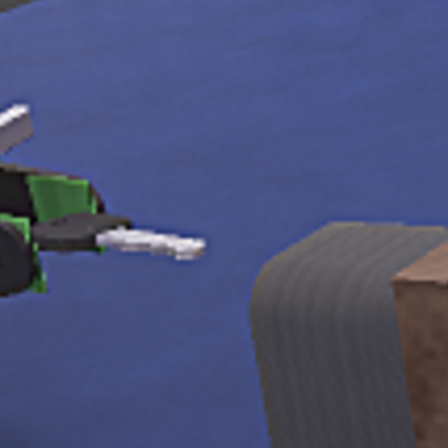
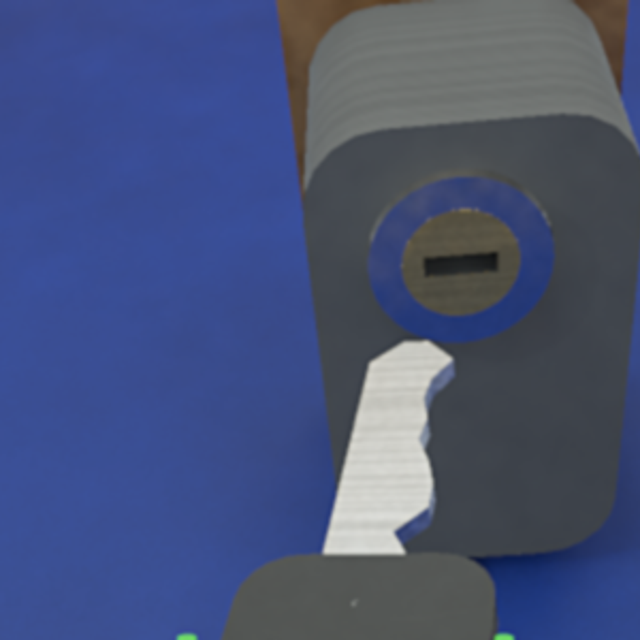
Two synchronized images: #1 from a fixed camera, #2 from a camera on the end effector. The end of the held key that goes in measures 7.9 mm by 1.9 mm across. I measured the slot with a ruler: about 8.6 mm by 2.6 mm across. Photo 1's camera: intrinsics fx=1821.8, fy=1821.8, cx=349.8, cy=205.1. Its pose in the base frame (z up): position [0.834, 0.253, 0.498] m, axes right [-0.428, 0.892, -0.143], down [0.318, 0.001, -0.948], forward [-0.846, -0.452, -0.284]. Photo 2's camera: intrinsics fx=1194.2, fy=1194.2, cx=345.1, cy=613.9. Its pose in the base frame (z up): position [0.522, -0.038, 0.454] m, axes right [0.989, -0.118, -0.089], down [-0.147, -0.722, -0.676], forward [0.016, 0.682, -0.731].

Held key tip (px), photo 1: (199, 252)
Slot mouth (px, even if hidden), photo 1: (309, 315)
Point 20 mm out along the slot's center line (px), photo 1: (228, 308)
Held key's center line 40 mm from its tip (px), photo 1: (74, 231)
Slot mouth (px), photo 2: (460, 264)
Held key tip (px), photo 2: (417, 350)
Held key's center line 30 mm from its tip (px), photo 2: (371, 574)
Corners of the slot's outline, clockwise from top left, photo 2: (423, 257), (497, 251), (497, 271), (424, 277)
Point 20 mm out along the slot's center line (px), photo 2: (473, 365)
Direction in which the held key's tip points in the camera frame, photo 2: [0.16, -0.73, 0.67]
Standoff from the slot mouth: 29.9 mm
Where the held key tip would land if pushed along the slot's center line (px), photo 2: (406, 194)
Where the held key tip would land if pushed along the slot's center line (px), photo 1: (319, 260)
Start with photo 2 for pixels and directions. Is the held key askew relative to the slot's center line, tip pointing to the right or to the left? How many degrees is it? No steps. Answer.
Right, 9°
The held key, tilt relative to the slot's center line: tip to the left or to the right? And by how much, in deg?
Right, 9°
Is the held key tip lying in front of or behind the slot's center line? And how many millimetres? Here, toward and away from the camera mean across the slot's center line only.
In front, 9.6 mm
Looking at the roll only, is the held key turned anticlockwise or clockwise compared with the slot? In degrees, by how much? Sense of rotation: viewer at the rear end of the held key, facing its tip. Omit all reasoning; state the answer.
Anticlockwise, 4°
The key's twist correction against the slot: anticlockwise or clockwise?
The twist correction is clockwise.
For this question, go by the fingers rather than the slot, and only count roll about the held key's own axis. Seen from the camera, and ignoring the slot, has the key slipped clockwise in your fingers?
No
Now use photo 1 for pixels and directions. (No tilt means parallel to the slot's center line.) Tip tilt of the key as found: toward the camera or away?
As found, the tip is tilted 8° toward the camera.
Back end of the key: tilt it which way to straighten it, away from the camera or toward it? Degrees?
Toward the camera, 8°
